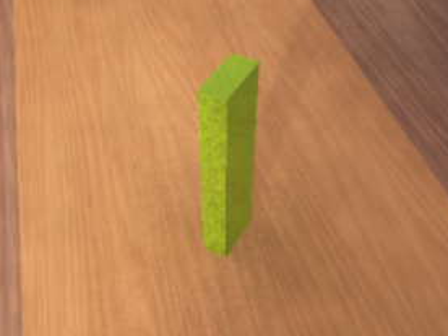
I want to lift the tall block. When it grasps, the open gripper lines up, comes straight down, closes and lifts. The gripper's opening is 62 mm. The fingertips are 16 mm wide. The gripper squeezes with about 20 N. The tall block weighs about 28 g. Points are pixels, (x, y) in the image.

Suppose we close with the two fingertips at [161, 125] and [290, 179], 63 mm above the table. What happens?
It's held firmly, and lifts cleanly.
